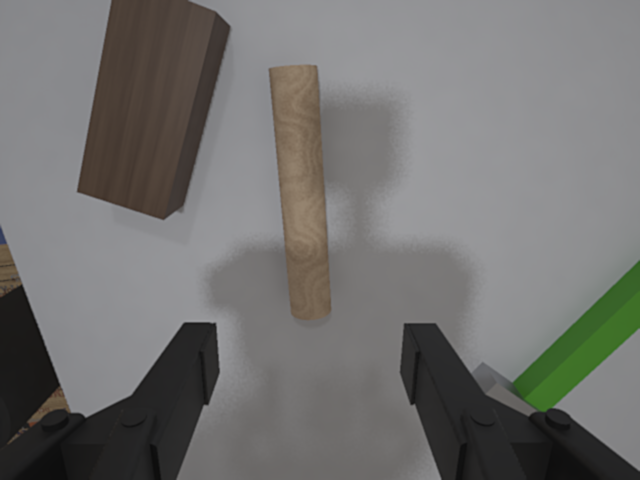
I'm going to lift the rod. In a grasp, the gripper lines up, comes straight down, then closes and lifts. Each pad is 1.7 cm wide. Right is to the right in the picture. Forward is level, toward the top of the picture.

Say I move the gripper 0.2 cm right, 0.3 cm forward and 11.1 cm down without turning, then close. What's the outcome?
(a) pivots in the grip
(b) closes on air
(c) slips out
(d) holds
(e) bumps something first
b

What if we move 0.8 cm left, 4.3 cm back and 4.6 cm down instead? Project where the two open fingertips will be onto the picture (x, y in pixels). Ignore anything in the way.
[230, 374] and [355, 374]

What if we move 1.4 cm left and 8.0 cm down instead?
[224, 256] and [338, 257]

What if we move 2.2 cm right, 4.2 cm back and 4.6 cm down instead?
[299, 372] and [424, 372]

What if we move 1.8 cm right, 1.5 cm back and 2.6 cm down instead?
[285, 345] and [433, 345]
